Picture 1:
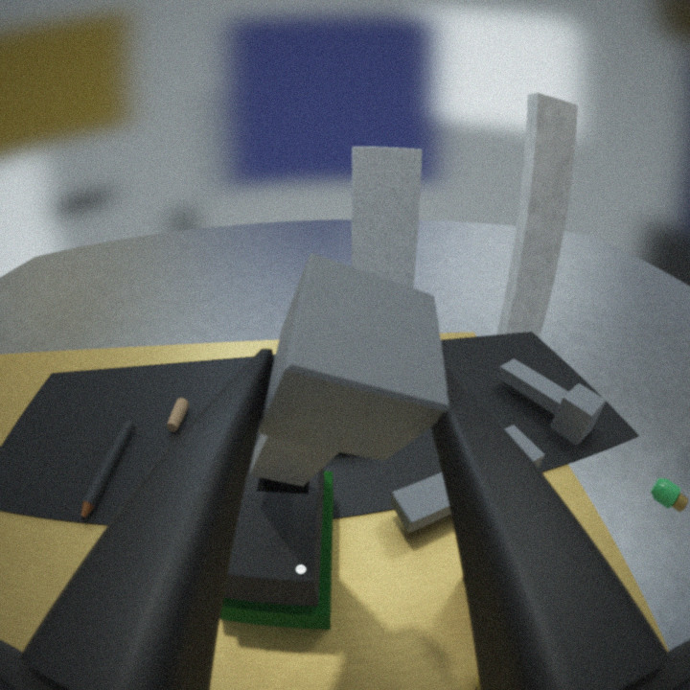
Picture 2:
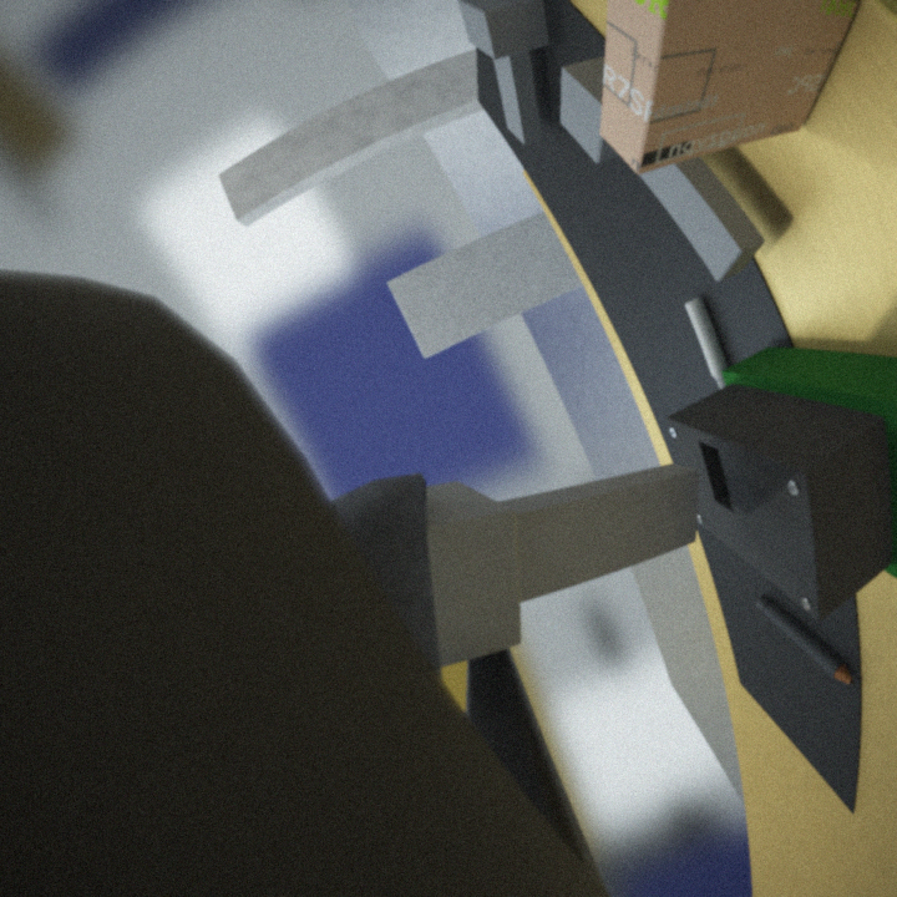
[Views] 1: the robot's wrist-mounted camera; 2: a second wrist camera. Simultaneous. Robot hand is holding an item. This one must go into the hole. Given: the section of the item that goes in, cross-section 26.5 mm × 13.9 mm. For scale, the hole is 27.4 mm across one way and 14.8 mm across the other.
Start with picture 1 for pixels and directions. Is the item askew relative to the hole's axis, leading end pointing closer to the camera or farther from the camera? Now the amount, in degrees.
26 degrees farther

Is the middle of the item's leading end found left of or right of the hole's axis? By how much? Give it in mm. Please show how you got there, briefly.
Leading end at (278,468), hole at (283,481)
Gap along the axis ≈ 17.3 mm
Pushed straight in, it lands at (282,488)
Its miss has a component of 2.5 px left
Scale that way ≈ 1.88 px/mm
Offset = 2.5 / 1.88 = 1.3 mm
=> 1.3 mm left

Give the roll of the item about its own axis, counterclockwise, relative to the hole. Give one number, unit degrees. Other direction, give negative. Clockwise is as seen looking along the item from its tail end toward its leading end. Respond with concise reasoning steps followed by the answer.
Across its leading end, its midline runs from (253,462) to (302,473)
Matched to the hole, that would run from (253,462) to (302,473)
So it's rolled about 0°
=> 0

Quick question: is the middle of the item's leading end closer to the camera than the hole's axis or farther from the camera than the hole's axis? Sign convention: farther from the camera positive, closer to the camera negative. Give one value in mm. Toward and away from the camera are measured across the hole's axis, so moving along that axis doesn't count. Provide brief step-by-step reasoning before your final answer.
Picture 1: leading end at (278,468), hole at (283,481)
Picture 2: leading end at (685,501), hole at (716,476)
Let g be the gap along the axis, d the offset away from picture 1's camera, and s the offset to the right in picture 1
s ≈ -1.3 mm
In picture 1 it looks 7.2 mm out along the axis: 0.62 g + 0.78 d = 7.2
In picture 2 it looks 14.4 mm out along the axis: 0.92 g + 0.37 d - 0.09 s = 14.4
Solving: g = 17.4 mm, d = -4.6 mm
=> -4.6

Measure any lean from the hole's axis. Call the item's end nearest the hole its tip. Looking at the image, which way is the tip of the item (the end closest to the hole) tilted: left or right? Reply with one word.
left
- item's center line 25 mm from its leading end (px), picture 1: (289,451)
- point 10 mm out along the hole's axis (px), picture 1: (281,470)
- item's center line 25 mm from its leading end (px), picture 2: (635,517)
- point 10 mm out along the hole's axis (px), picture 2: (695,488)
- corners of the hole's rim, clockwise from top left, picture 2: (698,440), (717,449), (734,513), (715,500)
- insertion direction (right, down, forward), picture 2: [0.90, -0.43, -0.10]
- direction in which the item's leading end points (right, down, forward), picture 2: [0.94, -0.14, 0.32]
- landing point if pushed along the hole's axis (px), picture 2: (723,480)

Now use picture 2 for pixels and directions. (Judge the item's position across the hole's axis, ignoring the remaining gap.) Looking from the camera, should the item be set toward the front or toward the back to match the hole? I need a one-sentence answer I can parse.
It should be set toward the back.

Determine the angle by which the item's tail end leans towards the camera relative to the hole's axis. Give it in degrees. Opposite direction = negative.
28

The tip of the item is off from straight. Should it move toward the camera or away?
toward
